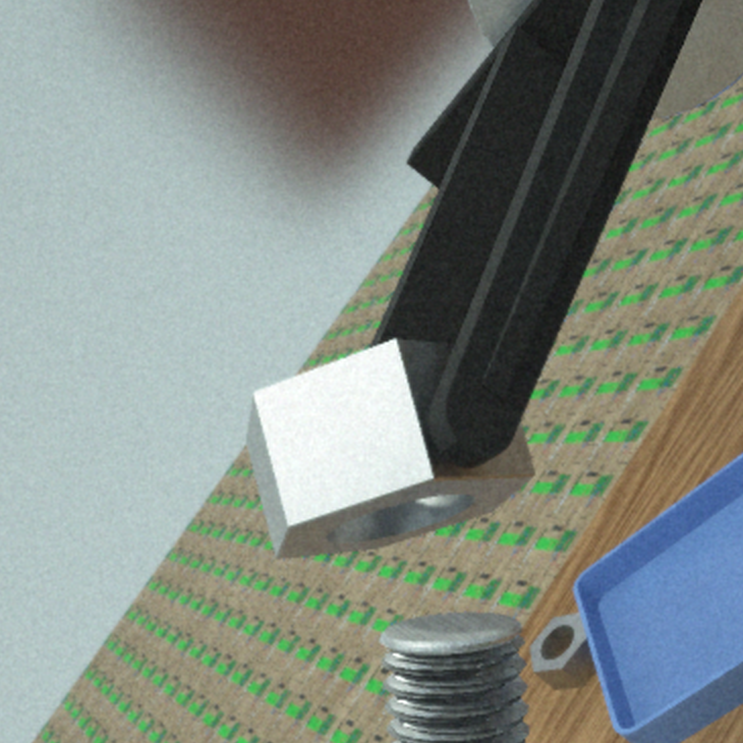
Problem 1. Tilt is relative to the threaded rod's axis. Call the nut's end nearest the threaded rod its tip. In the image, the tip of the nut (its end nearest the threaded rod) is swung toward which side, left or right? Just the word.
right
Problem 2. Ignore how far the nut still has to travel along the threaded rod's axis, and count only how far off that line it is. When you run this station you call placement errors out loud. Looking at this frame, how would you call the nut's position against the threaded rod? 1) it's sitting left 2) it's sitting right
1
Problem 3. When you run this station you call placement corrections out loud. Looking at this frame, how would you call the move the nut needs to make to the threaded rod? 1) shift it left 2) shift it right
2
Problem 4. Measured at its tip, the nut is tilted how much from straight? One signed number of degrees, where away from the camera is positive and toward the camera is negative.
-17°
